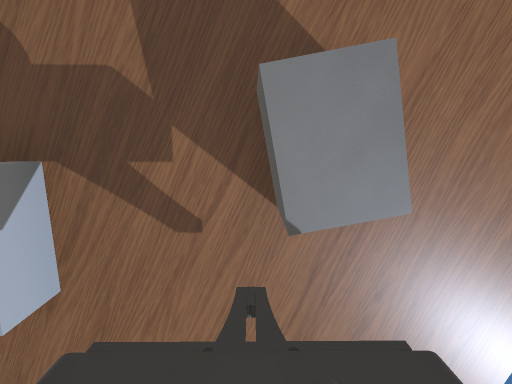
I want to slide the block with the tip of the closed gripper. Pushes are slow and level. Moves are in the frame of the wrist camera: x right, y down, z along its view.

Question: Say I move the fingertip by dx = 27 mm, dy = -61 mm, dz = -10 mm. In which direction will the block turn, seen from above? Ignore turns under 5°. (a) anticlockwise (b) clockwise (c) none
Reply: c

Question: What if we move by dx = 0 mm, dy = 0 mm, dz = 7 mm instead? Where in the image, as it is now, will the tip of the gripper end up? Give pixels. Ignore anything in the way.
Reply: (251, 288)

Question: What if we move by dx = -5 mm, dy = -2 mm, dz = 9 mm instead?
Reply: (242, 285)

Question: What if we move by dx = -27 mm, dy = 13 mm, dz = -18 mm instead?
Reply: (203, 326)

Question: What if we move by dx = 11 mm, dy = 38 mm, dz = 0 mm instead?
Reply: (269, 353)

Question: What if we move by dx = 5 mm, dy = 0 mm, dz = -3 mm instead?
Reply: (258, 294)
